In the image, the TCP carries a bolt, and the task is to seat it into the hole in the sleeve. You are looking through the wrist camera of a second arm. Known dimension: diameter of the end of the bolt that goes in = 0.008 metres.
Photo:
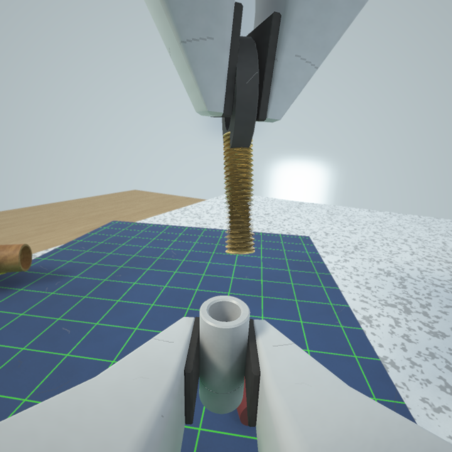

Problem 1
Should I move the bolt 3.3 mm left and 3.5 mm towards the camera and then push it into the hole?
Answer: No. Swing the bolt's tail end 4 degrees right and 17 degrees towards the camera, pivoting on its leading end. Then make that move, and push it straight in.
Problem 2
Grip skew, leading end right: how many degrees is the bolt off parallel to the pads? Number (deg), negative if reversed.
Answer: +2
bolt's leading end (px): (240,252)
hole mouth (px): (224,309)
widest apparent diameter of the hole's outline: 33 px
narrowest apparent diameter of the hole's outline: 21 px
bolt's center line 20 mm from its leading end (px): (238,176)
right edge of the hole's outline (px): (241,310)
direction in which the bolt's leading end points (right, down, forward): [0.02, 1.00, 0.03]
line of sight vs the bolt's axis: 82 degrees
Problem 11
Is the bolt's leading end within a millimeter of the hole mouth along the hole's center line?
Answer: no
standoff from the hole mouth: 15.6 mm
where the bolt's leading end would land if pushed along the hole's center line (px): (237,302)
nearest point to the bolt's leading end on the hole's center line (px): (227,257)
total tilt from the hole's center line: 18 degrees
